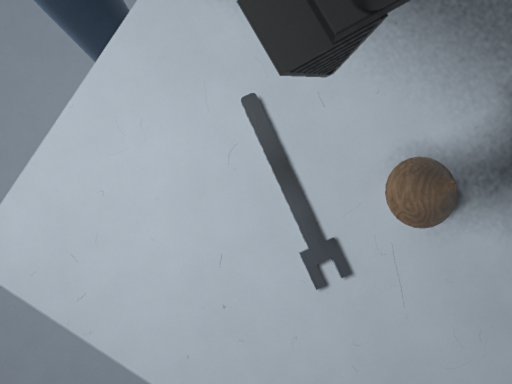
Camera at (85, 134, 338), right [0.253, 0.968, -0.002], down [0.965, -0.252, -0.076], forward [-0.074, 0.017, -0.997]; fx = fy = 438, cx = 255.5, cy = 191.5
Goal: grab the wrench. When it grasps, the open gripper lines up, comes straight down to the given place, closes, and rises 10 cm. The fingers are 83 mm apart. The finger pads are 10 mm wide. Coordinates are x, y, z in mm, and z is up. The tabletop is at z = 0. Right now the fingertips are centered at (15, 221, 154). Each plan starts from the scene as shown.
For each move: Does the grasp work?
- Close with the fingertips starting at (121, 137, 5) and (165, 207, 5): No.
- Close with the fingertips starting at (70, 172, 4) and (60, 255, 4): No.
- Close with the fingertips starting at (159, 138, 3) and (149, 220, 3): No.
